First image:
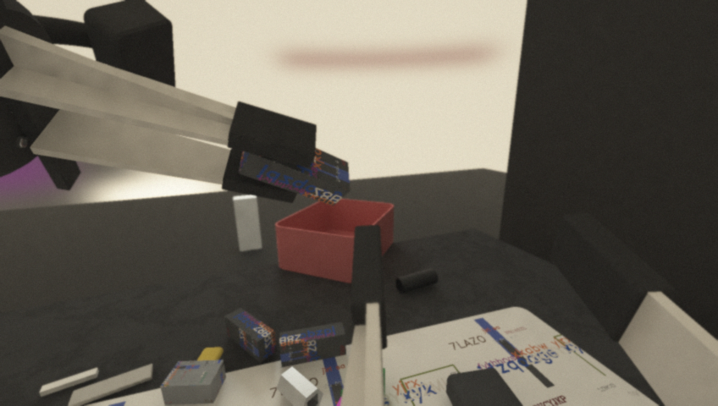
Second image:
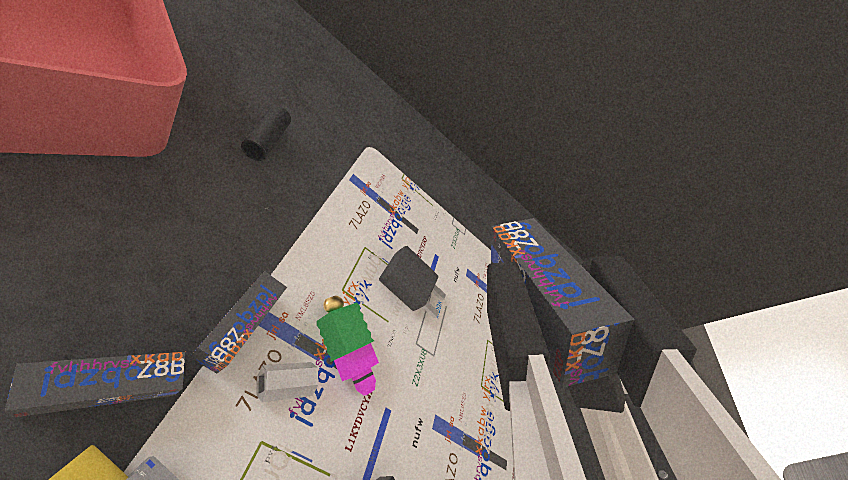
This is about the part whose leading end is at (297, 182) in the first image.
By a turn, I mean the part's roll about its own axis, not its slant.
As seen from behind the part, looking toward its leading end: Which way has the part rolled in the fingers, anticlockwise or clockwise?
Anticlockwise

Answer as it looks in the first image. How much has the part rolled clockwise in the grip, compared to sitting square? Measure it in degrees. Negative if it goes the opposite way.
13

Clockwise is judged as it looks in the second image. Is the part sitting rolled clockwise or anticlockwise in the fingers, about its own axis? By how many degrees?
Anticlockwise, 13 degrees

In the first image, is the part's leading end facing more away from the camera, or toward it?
Toward
